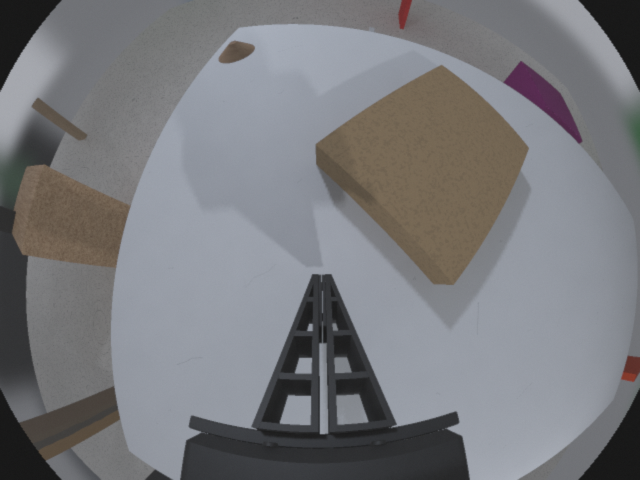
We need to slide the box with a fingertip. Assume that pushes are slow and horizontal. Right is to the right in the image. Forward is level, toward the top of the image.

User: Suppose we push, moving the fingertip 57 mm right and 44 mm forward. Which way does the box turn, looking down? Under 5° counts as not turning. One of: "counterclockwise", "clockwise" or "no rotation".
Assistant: no rotation
